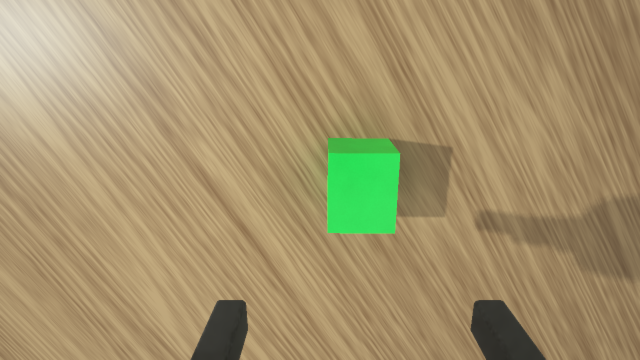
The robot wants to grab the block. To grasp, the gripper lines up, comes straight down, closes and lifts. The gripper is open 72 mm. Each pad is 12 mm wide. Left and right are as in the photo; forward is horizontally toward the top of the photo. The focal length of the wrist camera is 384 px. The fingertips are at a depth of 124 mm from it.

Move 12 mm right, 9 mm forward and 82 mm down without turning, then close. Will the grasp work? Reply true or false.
false

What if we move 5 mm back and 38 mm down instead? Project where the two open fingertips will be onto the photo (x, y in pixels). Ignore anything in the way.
[266, 268] and [437, 268]

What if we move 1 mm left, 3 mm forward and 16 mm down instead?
[252, 280] and [451, 280]

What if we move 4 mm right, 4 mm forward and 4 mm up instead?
[257, 312] and [490, 312]

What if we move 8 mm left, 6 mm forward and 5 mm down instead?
[226, 289] and [443, 289]

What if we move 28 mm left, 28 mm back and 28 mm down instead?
[198, 329] and [371, 329]
